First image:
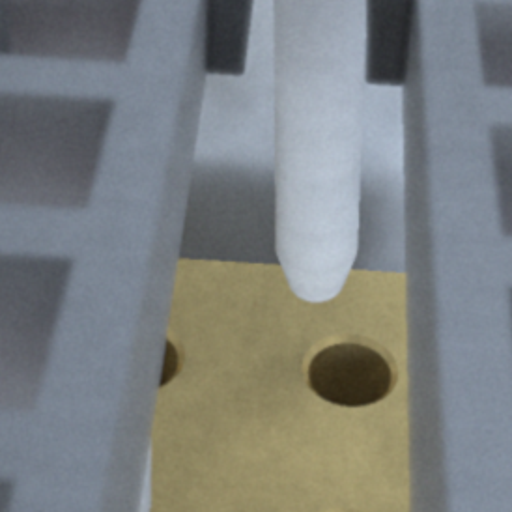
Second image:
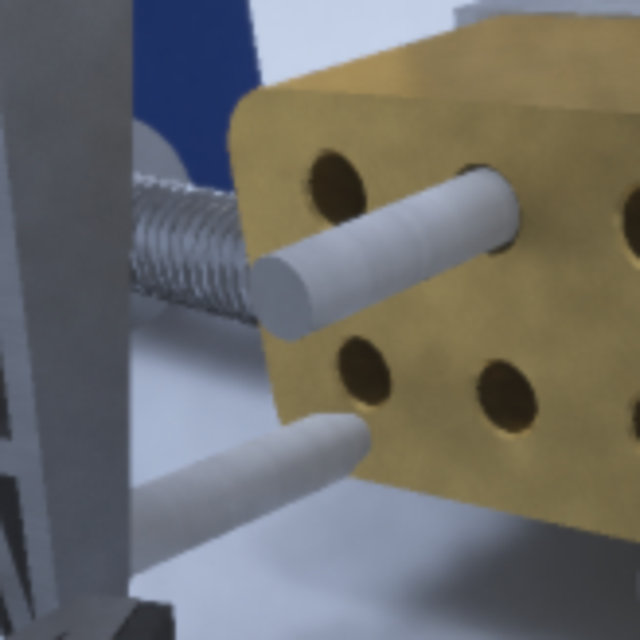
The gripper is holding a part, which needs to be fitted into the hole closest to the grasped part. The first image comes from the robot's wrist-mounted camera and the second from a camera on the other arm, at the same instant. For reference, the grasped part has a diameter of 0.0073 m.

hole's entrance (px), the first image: (350, 369)
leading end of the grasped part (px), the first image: (316, 280)
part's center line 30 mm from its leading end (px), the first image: (319, 23)
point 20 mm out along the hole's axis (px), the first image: (366, 197)
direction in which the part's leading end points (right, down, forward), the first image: [-0.02, 0.83, 0.55]
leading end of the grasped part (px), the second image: (352, 436)
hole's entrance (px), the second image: (360, 373)
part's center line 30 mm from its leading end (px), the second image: (152, 523)
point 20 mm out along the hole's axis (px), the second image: (233, 438)
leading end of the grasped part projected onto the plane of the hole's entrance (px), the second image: (391, 415)
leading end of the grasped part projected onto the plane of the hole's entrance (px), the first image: (312, 332)
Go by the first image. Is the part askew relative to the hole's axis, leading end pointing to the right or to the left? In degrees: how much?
right, 2°
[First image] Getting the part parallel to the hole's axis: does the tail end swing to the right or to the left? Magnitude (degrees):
right, 2°
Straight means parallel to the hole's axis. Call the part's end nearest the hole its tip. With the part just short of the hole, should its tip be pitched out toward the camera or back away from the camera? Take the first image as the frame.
Out toward the camera
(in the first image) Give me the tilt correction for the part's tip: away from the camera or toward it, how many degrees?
Toward the camera, 5°
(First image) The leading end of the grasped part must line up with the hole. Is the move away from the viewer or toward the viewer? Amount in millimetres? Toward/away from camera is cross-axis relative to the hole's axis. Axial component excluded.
toward, 4 mm
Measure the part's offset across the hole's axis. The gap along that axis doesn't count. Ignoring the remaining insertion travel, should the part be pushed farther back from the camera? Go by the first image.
No.
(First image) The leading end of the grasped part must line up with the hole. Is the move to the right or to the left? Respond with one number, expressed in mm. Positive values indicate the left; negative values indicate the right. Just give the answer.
-4
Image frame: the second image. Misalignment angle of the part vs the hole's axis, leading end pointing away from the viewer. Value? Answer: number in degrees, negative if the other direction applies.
5
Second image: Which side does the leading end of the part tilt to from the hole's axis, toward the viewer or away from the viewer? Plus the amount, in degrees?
away, 5°
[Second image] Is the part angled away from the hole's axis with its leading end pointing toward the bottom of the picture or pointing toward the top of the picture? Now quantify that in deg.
down, 3°
